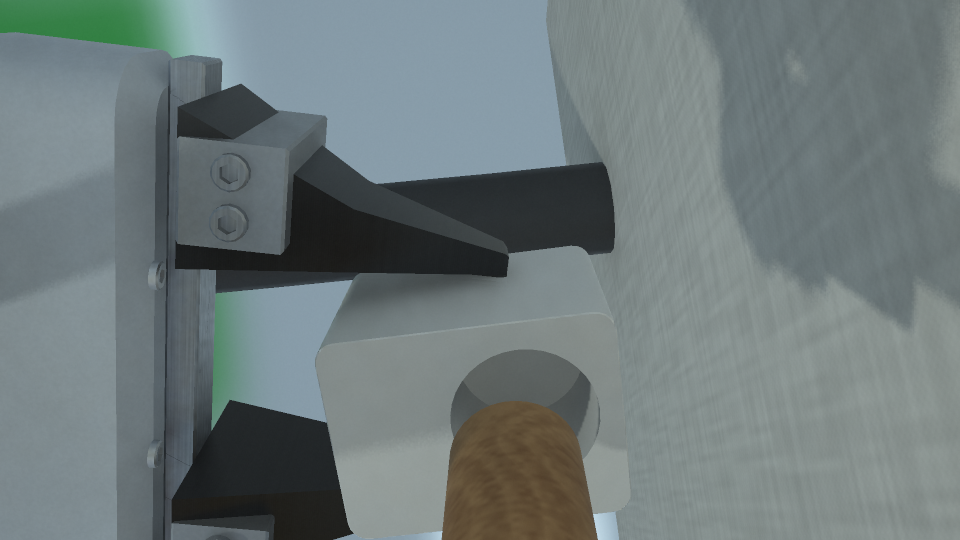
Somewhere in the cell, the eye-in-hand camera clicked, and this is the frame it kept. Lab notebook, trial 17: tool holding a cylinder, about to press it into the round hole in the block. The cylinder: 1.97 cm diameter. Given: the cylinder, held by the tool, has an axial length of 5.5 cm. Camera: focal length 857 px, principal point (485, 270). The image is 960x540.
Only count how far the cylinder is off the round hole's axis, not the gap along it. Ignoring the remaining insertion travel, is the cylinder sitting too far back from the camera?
Yes.
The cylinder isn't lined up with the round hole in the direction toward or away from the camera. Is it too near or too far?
Too far
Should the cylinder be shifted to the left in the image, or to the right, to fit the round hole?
It should be shifted to the right.
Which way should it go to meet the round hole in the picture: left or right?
Right
